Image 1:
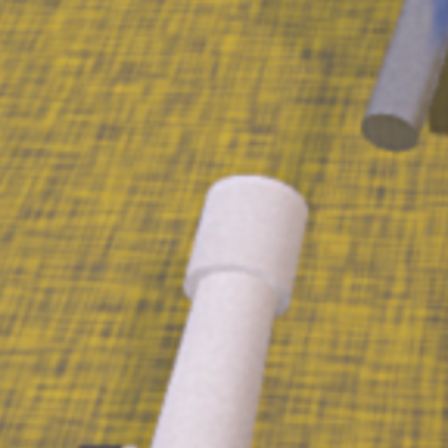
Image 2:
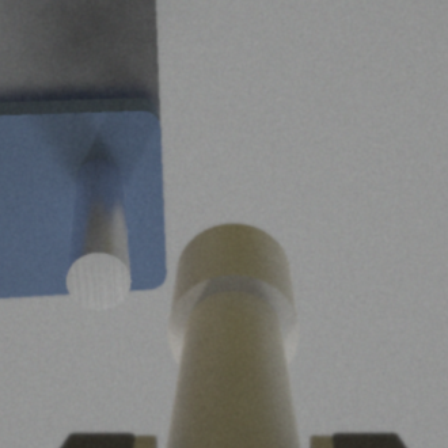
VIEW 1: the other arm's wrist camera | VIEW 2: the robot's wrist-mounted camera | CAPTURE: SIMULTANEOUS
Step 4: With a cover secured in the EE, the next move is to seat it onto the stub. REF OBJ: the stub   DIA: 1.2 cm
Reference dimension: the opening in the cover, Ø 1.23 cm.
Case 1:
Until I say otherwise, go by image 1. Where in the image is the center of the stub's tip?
(389, 133)
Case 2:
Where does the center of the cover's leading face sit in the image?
(257, 204)
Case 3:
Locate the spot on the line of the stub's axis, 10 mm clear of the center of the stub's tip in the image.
(376, 172)
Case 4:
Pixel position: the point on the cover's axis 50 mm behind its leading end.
(203, 439)
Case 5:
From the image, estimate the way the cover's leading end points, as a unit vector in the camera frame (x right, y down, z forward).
[0.06, -0.74, 0.67]
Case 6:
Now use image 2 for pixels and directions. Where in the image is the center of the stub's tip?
(98, 281)
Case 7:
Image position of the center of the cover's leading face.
(233, 276)
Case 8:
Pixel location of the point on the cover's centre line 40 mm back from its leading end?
(233, 407)
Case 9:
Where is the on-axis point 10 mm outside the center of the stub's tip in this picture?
(98, 305)
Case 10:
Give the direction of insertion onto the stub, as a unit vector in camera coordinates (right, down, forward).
[-0.14, -0.44, 0.89]
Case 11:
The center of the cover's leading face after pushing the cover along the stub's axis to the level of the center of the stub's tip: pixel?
(221, 239)
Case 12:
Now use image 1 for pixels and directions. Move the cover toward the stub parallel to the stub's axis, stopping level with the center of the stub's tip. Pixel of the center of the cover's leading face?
(283, 142)
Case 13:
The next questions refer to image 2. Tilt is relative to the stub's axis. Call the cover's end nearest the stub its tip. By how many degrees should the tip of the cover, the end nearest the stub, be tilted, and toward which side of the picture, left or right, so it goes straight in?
8° to the left
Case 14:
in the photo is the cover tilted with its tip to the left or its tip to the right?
right
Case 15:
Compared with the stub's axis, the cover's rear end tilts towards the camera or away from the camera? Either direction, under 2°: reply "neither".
neither
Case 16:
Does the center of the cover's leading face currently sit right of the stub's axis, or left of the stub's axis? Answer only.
right
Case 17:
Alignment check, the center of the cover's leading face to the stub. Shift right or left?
left
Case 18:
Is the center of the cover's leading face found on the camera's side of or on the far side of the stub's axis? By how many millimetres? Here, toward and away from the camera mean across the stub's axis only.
camera's side, 5.1 mm
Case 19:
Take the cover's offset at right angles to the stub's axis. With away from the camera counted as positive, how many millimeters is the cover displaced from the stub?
-5.1 mm
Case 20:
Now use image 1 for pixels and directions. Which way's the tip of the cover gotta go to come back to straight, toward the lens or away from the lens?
Toward
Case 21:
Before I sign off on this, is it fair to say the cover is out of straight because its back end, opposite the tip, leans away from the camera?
No
